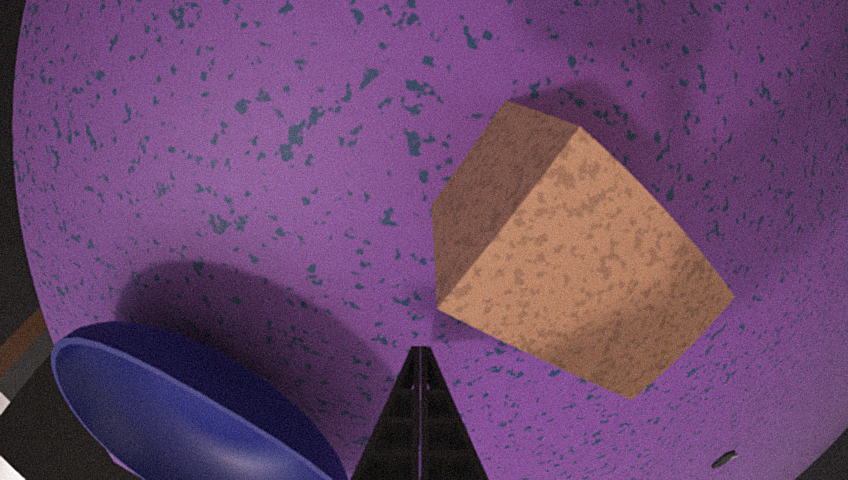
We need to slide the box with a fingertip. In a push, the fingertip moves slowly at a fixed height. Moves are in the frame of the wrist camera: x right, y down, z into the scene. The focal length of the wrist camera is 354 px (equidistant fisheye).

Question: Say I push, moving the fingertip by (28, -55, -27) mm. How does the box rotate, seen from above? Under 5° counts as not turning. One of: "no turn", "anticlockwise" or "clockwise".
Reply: clockwise
